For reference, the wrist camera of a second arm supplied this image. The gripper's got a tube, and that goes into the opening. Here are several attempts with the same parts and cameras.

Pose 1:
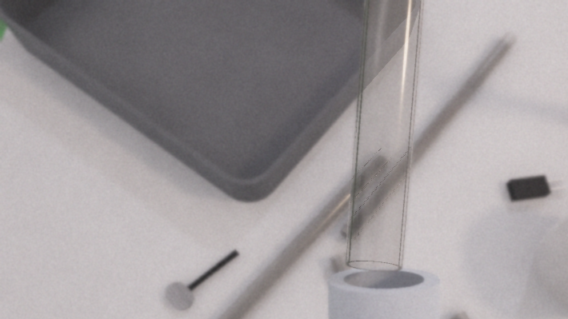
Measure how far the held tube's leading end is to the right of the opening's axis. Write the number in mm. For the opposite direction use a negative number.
-2
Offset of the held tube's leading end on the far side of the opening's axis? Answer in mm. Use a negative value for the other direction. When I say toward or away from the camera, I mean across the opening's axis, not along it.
-1
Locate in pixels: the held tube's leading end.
(373, 265)

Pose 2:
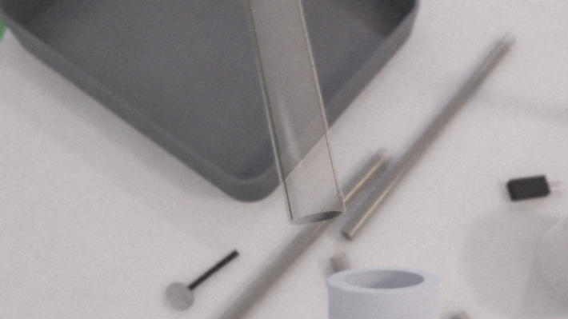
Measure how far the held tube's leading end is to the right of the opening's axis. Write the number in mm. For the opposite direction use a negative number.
-10
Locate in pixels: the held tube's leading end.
(317, 217)

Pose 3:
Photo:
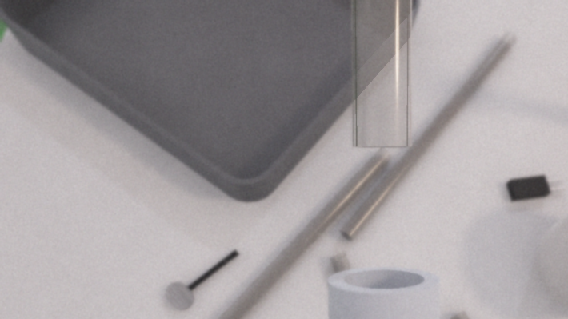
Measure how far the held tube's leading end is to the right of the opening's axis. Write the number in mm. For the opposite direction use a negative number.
0
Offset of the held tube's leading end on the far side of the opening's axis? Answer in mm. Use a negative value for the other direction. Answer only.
0
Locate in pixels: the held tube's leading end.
(382, 147)

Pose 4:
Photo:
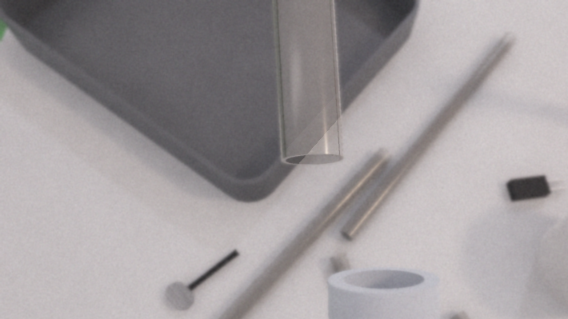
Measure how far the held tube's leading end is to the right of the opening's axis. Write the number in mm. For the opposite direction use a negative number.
-10
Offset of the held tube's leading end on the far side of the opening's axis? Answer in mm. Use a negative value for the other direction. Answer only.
-3
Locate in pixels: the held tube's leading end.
(312, 159)

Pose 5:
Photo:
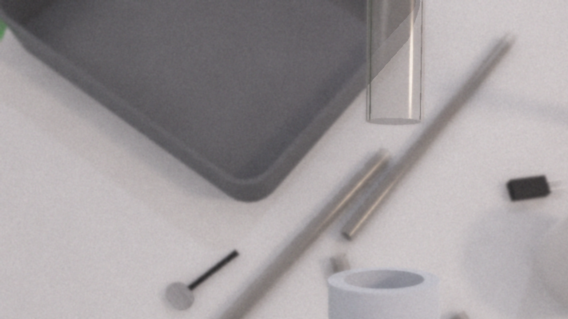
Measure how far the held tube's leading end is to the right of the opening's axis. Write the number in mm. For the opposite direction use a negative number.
2
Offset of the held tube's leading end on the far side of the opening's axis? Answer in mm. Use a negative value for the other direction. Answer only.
1
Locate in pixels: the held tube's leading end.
(394, 121)

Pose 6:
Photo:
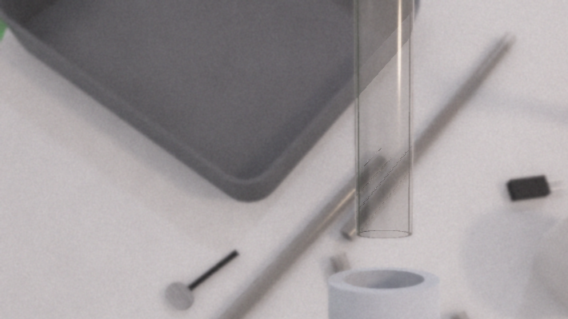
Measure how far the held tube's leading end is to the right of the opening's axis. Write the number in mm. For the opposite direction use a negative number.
0
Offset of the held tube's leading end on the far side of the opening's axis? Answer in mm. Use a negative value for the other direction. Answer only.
0
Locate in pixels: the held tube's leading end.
(383, 234)

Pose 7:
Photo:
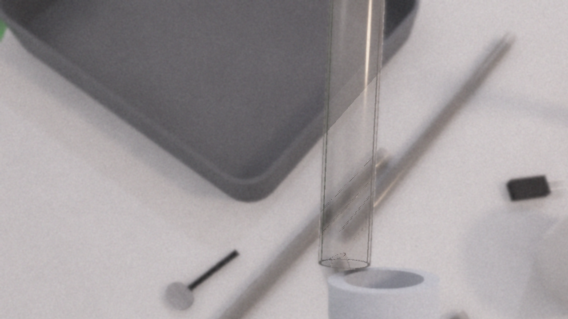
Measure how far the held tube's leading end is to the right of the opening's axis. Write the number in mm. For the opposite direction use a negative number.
-6
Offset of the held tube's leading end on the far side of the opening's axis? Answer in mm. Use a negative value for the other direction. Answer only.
6
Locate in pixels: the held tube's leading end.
(344, 263)

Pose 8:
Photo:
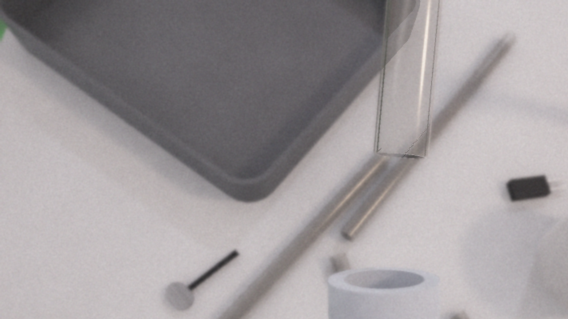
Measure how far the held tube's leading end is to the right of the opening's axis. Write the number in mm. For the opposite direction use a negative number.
2
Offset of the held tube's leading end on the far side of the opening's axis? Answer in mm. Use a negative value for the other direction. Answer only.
4
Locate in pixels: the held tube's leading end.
(400, 155)
